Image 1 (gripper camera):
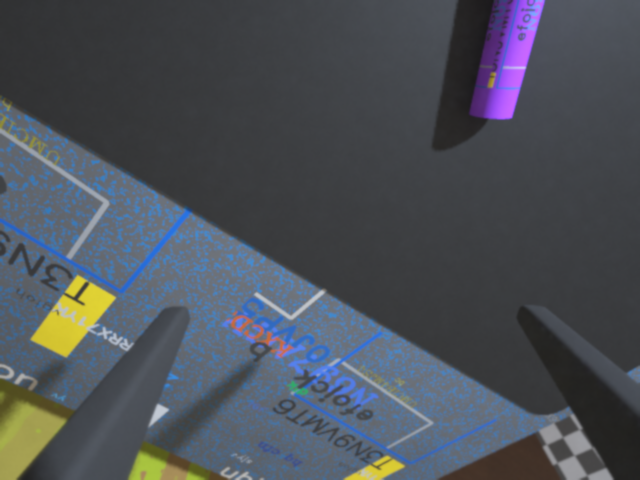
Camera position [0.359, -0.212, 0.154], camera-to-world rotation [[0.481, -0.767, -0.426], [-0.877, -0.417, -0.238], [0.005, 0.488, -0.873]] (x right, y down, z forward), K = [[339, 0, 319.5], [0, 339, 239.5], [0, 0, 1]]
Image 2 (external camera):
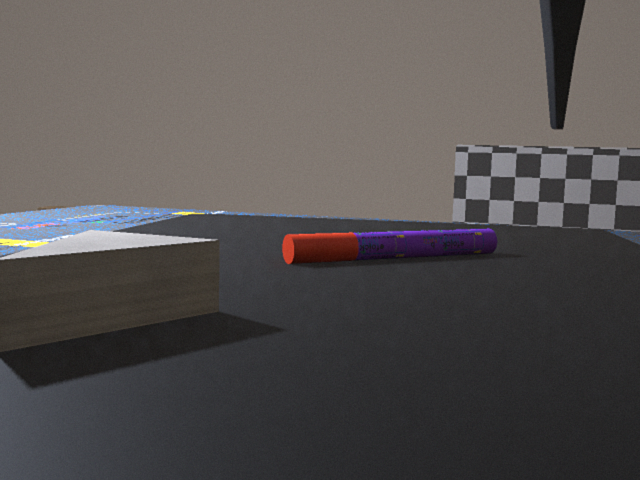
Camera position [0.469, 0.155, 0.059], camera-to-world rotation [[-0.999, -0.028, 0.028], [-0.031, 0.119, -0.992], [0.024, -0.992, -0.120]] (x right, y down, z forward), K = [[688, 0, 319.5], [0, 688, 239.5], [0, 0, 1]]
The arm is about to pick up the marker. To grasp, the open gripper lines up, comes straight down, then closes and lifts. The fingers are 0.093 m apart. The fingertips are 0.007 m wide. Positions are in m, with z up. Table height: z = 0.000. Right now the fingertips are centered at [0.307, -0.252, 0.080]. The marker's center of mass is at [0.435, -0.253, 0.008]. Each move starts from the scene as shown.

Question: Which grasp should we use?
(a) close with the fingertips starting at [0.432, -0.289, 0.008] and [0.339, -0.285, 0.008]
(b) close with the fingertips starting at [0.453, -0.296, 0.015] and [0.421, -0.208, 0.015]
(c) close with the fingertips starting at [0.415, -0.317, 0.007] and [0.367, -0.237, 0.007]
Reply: (c)

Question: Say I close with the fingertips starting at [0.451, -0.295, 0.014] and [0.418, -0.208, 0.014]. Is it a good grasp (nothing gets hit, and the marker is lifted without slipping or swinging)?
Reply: No

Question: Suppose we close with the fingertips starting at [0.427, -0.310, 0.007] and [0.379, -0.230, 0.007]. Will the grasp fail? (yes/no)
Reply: no

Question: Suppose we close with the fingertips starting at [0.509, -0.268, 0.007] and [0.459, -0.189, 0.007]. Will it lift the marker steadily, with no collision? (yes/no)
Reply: yes

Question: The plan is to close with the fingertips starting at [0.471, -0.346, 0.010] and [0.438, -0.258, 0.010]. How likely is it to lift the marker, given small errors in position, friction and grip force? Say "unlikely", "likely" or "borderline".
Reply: unlikely

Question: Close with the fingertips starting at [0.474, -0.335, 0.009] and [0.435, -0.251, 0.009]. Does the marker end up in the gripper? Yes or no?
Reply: No

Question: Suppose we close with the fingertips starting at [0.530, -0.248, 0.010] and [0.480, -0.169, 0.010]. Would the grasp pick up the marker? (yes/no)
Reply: no

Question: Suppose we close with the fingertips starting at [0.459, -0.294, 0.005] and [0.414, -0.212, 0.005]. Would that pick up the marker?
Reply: Yes
